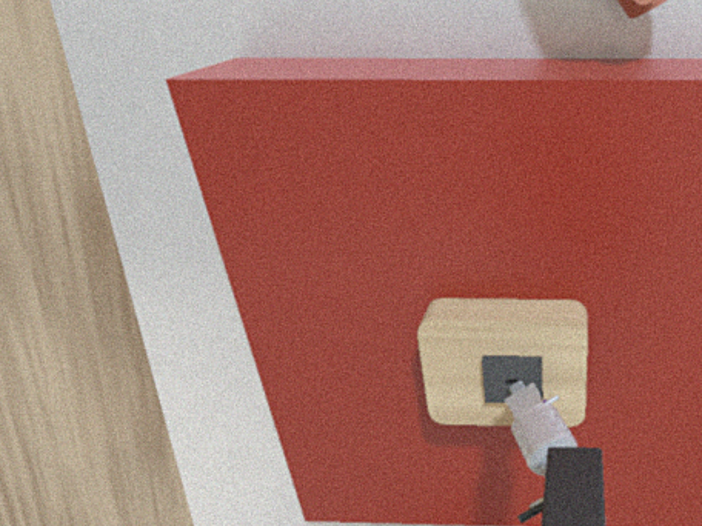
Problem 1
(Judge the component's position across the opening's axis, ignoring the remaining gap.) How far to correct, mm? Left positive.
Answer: 1 mm
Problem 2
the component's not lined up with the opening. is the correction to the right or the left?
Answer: to the left
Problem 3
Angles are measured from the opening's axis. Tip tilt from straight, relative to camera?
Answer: 5° away from the camera.
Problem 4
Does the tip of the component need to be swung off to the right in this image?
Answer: Yes.
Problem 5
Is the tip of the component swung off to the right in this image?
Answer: No.
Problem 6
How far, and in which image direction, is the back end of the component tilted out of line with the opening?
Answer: 19° to the right
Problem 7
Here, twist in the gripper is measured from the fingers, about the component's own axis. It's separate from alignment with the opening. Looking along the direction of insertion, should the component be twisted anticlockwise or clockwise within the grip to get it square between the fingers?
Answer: clockwise
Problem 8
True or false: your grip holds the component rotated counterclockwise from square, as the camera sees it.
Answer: True
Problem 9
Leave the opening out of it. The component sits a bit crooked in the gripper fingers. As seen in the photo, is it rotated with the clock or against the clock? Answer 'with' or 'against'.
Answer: against
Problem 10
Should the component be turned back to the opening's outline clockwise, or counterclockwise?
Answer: clockwise
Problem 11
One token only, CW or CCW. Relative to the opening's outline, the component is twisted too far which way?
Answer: CCW
